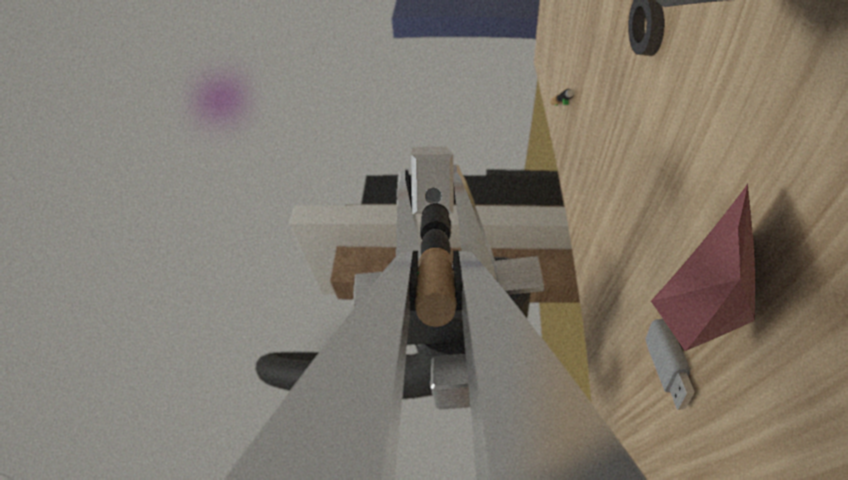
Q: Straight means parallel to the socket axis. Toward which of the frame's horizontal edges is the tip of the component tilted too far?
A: Toward the top edge
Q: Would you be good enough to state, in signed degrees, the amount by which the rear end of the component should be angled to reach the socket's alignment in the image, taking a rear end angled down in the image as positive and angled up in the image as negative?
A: -4°
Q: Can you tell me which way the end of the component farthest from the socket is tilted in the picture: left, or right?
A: Left
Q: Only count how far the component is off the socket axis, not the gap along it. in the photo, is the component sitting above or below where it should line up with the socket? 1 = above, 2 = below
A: 2
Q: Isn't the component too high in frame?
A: No
